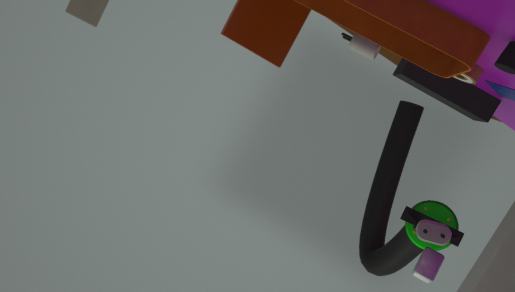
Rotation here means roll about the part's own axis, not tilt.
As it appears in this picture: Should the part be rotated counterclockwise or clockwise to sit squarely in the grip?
clockwise
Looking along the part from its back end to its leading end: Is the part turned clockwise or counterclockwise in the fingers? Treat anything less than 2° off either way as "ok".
clockwise
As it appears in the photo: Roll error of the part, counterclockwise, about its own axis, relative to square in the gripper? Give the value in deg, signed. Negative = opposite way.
12
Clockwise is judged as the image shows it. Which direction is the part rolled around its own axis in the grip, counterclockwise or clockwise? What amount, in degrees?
12° counterclockwise
